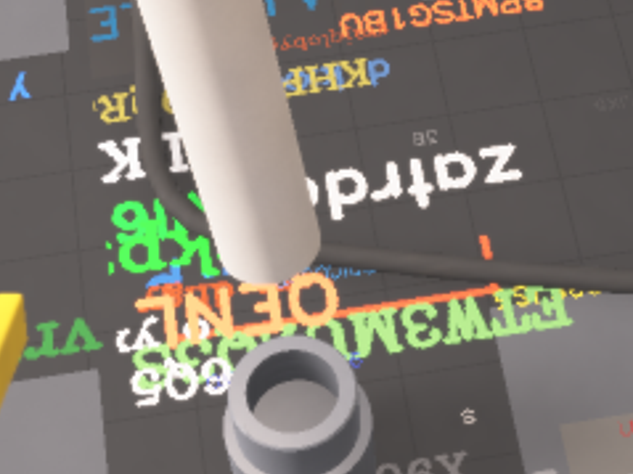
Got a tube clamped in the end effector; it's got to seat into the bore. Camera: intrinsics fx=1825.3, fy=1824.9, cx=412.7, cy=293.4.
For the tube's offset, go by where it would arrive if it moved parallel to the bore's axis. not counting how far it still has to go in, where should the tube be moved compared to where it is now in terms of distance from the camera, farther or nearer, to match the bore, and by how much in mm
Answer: nearer, 6 mm
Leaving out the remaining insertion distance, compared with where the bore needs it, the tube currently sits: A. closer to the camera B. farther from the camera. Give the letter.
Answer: B
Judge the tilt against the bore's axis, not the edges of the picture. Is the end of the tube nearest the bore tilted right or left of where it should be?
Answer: right
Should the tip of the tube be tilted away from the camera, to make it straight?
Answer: Yes
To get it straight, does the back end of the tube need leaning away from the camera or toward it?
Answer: Toward the camera
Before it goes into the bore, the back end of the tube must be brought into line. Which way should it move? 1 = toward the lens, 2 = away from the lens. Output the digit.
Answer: 1
